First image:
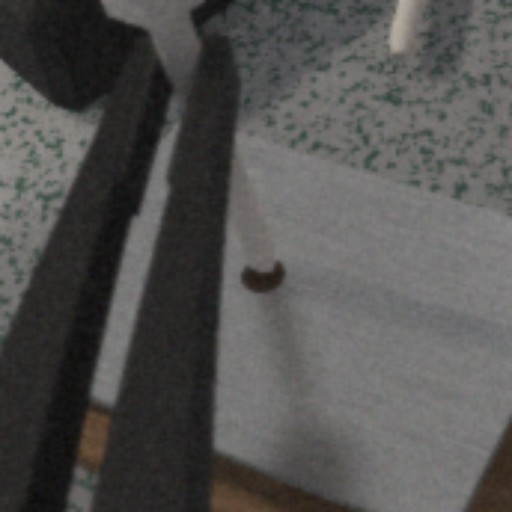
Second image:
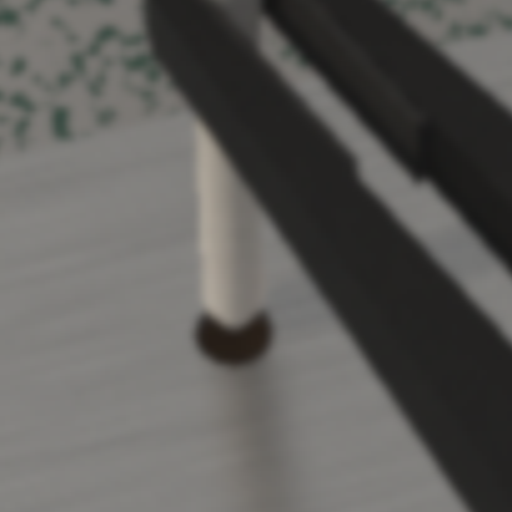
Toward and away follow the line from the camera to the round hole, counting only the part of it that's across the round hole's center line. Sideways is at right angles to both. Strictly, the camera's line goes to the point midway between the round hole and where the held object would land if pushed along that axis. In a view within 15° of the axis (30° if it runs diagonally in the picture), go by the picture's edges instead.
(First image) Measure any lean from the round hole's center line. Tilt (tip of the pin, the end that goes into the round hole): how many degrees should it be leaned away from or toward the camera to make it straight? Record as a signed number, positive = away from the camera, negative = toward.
-5°
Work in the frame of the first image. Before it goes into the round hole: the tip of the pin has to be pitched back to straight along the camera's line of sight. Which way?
Toward the lens
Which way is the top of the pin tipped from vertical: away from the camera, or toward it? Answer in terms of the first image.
toward
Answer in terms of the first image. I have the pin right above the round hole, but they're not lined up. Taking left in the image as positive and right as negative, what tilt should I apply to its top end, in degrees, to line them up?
-3°
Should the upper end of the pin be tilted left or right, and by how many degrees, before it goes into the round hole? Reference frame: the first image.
Right, 3 degrees
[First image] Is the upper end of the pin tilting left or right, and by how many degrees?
Left, 3 degrees
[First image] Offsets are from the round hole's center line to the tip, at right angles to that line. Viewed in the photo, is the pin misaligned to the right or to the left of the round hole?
Right
